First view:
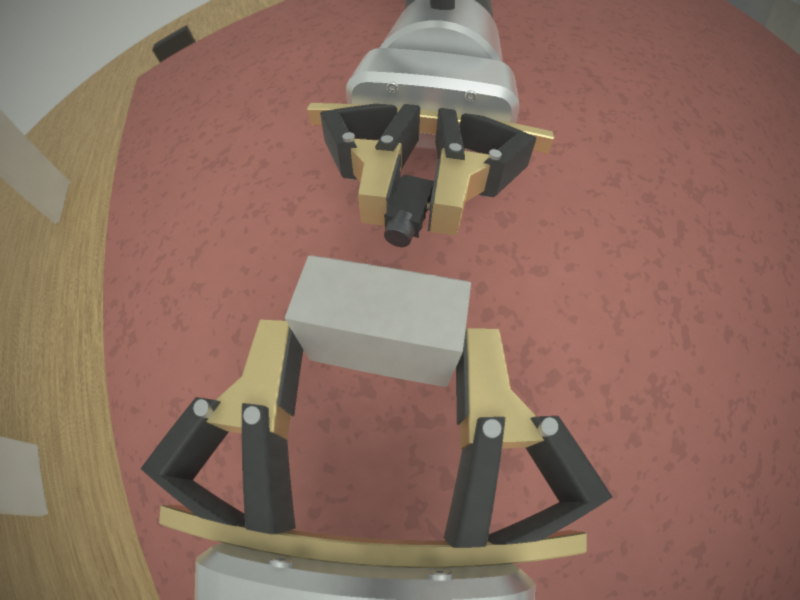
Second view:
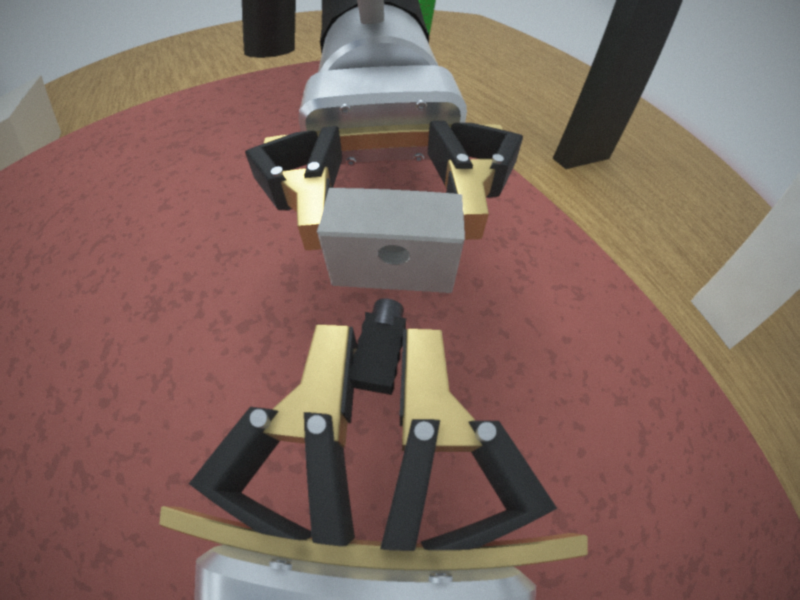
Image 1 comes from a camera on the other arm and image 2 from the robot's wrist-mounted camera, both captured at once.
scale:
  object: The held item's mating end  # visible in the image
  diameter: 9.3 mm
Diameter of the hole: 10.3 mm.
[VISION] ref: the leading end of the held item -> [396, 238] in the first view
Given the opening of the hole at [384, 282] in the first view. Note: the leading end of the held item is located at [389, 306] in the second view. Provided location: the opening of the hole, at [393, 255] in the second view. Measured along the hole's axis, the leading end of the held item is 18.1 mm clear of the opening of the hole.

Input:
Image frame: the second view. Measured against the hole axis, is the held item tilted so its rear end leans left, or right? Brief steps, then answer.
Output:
Tip at [389, 306]
20 mm back along its center line: [375, 367]
If it were straight, that would be at [383, 368]
The difference has a component of 7.8 px left
At about 3.6 px/mm, that's 7.8 / 3.6 = 2.2 mm
Its rear end leans asin(2.2 / 20) = 6° that way, so its tip points right
Answer: left
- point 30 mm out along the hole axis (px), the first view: [403, 209]
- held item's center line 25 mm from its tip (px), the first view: [417, 186]
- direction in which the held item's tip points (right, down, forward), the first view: [-0.30, 0.85, -0.44]
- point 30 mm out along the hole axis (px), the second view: [385, 340]
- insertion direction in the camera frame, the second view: [0.07, -0.86, 0.50]
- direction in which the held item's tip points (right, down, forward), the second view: [0.17, -0.83, 0.53]
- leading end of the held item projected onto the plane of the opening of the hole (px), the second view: [393, 258]
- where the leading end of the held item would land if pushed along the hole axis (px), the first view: [384, 285]
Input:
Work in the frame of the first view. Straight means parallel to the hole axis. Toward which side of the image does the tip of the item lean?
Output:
Left
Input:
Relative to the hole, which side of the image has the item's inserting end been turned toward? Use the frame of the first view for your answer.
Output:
Left
